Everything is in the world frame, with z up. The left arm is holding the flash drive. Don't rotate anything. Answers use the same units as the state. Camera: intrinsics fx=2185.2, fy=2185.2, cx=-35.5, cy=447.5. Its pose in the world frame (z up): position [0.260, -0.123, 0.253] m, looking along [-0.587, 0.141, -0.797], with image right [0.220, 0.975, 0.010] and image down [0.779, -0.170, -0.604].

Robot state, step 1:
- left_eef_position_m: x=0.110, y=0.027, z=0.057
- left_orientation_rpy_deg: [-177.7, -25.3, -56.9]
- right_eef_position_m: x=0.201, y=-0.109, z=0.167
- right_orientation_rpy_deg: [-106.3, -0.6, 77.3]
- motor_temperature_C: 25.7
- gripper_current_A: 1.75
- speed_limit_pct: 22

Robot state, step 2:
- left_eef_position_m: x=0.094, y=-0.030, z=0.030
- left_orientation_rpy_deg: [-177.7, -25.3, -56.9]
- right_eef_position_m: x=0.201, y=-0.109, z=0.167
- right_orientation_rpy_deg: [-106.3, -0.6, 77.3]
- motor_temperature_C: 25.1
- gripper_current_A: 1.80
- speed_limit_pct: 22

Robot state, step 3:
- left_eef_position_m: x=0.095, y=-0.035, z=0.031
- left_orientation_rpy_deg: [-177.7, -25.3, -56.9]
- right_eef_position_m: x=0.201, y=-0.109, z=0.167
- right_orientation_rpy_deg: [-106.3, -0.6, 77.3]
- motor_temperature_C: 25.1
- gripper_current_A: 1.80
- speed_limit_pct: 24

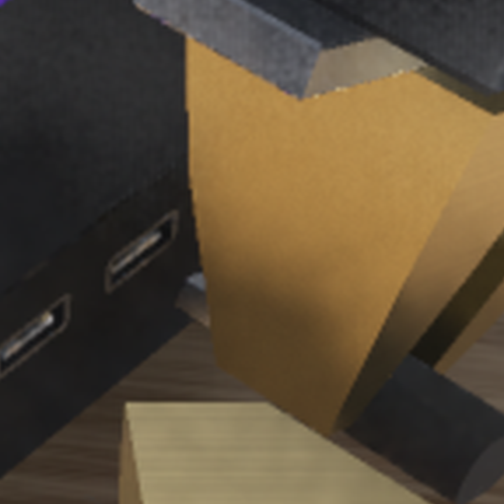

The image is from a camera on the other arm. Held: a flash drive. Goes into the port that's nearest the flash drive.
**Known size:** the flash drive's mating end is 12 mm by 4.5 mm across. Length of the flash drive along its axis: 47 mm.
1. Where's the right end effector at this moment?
x=0.201, y=-0.109, z=0.167
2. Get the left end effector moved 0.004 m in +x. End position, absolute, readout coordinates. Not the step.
x=0.099, y=-0.035, z=0.031
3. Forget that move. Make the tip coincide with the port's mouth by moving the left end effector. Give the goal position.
x=0.086, y=-0.041, z=0.029
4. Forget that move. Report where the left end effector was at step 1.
x=0.110, y=0.027, z=0.057
